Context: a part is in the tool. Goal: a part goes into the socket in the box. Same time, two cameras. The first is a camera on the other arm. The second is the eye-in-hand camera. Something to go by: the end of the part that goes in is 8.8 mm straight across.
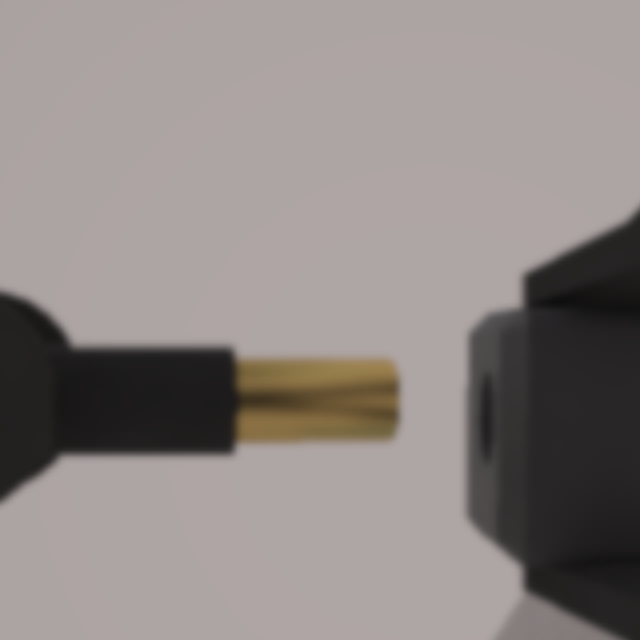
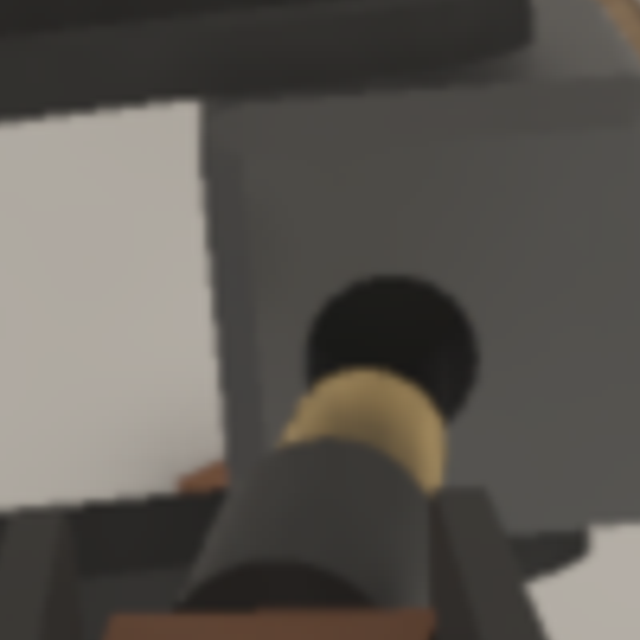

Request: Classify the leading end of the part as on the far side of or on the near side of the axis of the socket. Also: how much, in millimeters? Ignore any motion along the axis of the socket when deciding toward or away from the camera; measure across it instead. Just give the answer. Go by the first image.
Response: Near side, 2.0 mm
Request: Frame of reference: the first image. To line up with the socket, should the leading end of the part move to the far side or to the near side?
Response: Far side
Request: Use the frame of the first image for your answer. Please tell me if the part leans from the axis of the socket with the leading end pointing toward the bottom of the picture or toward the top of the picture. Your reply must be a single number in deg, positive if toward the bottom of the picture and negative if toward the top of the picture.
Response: -1
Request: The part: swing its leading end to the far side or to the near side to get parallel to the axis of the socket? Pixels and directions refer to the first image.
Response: Near side
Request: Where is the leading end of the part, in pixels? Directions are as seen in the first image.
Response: x=391, y=400
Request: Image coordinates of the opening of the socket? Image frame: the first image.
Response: x=486, y=418
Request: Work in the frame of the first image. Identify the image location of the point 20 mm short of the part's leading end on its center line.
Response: x=199, y=400
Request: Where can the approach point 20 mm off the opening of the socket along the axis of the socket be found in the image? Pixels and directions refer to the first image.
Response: x=298, y=417
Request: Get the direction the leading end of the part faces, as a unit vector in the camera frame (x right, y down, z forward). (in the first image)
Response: [0.96, -0.01, 0.27]
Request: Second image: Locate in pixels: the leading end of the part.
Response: x=367, y=448
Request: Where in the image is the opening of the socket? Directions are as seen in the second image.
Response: x=391, y=361
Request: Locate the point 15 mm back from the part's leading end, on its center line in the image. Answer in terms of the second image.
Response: x=334, y=533
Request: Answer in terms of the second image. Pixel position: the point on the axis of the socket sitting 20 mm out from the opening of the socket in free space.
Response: x=409, y=461
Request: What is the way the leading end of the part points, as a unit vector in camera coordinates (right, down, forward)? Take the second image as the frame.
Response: [0.11, -0.36, 0.93]
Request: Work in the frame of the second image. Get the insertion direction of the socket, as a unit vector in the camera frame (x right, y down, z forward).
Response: [-0.04, -0.36, 0.93]
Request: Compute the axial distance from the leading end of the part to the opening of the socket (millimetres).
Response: 10.4 mm
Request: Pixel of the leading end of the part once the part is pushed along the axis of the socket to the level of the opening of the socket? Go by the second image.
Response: x=359, y=397
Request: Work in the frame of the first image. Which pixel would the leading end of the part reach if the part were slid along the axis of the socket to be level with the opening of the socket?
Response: x=489, y=400
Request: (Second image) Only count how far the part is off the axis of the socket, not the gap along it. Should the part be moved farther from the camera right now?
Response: No
